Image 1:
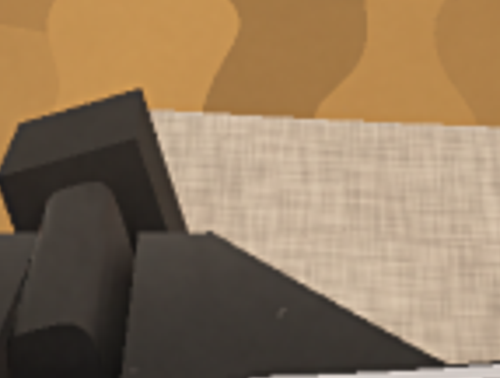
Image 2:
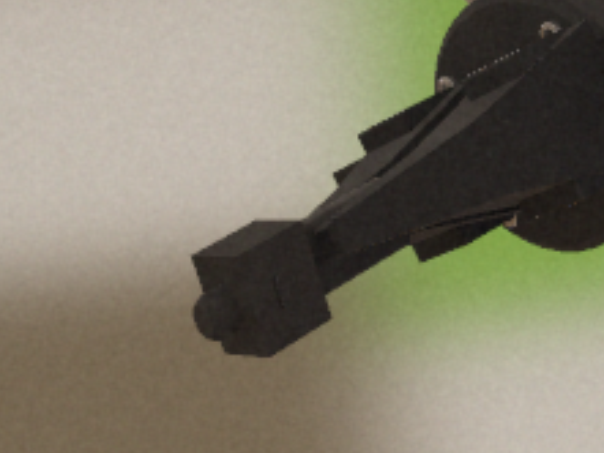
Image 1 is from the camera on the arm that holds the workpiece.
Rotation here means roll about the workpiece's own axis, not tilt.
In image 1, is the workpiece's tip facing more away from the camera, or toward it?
Away
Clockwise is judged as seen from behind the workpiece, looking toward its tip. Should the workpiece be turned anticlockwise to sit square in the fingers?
No
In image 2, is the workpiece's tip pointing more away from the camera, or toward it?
Toward
